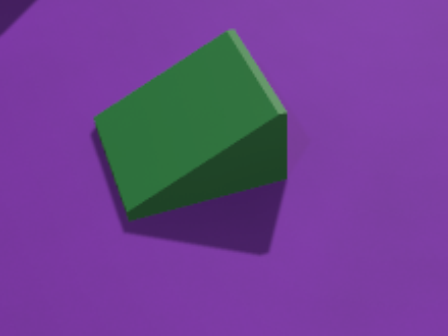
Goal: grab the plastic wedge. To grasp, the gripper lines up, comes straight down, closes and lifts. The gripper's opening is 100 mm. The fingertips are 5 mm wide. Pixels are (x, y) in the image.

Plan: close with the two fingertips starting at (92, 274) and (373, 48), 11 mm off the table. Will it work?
No
